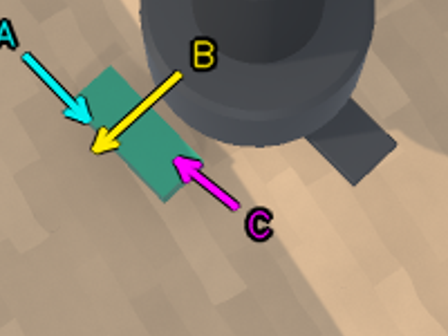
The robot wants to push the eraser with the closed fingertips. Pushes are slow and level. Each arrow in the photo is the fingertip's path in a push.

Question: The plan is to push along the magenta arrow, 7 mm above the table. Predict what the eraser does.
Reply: It slides along with almost no turn.
